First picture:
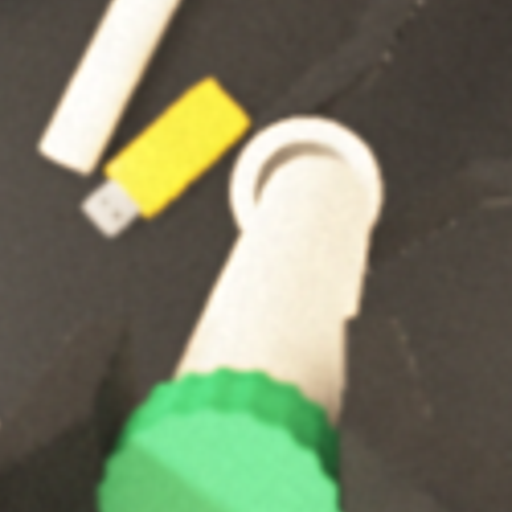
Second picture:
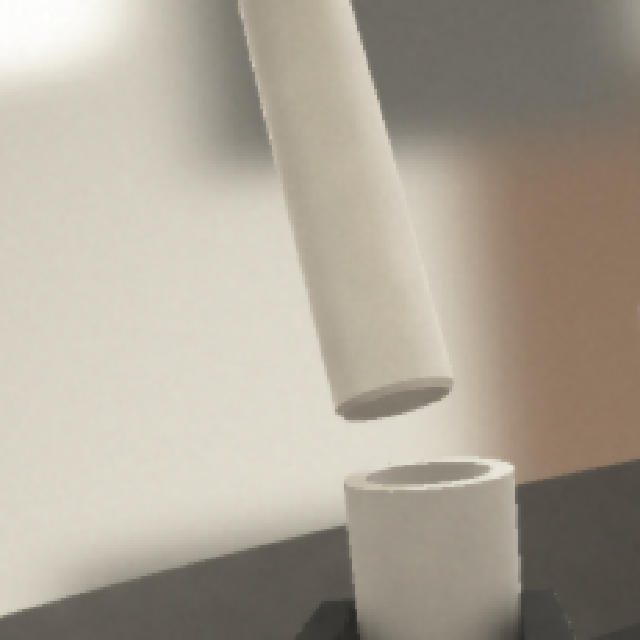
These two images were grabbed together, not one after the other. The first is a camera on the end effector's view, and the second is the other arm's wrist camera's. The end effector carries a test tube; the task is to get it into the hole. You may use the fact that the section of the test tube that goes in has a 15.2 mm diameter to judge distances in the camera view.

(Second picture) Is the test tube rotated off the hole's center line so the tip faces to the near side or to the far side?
near side

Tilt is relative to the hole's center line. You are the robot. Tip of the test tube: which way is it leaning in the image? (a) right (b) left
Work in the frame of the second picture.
a

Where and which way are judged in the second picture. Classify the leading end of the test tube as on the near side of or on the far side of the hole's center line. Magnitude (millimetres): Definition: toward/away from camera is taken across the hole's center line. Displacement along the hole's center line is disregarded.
far side, 1.2 mm

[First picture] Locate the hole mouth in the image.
(306, 191)

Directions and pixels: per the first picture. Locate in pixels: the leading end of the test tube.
(317, 208)

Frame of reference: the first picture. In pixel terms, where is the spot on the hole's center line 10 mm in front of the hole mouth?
(307, 184)

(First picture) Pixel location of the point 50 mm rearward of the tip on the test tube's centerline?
(281, 320)

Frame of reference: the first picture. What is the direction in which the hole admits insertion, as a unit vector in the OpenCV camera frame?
[0.00, -0.10, 0.99]

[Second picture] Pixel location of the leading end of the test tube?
(396, 404)

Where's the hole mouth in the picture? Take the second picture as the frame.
(428, 472)

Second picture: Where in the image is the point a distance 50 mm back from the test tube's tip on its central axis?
(310, 69)

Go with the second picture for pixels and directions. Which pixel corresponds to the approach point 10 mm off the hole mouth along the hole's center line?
(422, 393)

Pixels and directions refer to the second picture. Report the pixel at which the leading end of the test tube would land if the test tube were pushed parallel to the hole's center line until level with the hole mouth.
(402, 473)

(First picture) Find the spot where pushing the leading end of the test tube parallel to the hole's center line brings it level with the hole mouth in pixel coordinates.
(315, 213)
